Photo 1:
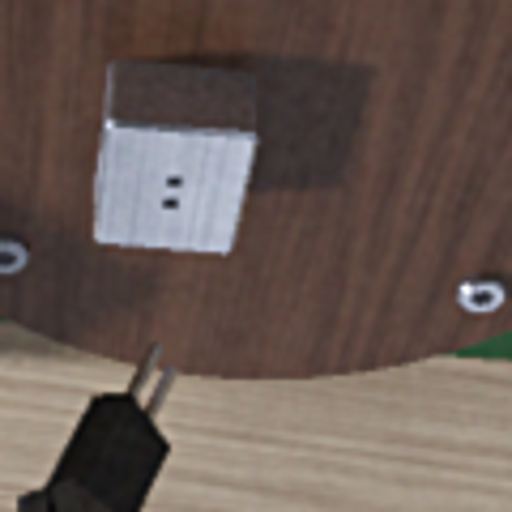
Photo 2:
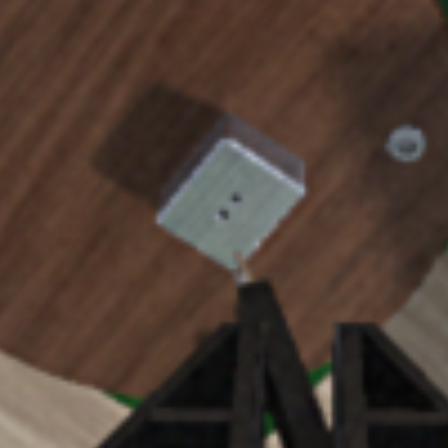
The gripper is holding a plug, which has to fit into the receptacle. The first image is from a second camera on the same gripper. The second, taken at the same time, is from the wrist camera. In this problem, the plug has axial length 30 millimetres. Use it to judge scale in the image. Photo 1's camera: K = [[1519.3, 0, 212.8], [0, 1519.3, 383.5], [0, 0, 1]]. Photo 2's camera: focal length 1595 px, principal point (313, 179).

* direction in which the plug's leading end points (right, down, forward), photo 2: [-0.30, -0.63, 0.72]
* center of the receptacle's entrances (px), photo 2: (229, 207)
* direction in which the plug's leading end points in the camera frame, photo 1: [0.35, -0.75, 0.56]
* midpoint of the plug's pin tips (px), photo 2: (236, 262)
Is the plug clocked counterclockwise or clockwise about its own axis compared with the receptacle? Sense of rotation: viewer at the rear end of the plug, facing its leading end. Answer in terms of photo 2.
counterclockwise
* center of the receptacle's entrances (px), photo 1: (172, 193)
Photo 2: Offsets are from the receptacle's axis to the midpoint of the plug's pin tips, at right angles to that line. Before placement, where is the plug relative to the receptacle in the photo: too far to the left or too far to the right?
It's too far to the right.
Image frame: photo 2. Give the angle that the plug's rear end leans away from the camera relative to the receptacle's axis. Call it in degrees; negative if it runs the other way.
10.8
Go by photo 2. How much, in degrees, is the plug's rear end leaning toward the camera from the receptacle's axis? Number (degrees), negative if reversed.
-10.8
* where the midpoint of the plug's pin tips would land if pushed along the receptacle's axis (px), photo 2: (241, 195)
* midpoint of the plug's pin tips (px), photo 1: (164, 357)
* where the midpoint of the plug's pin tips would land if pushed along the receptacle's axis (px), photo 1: (167, 210)
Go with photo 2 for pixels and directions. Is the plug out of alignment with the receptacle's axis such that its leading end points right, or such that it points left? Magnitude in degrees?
left, 18.2 degrees
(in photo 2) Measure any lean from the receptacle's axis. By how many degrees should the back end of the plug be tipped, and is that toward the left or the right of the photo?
18.2°, toward the left.
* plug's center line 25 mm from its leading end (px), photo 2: (304, 435)
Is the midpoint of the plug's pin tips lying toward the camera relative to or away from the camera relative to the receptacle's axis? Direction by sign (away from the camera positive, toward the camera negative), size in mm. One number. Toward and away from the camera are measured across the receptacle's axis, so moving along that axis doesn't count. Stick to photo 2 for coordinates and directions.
-1.7
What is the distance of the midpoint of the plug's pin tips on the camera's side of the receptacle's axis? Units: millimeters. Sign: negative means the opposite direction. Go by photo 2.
1.7
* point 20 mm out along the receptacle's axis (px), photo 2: (221, 302)
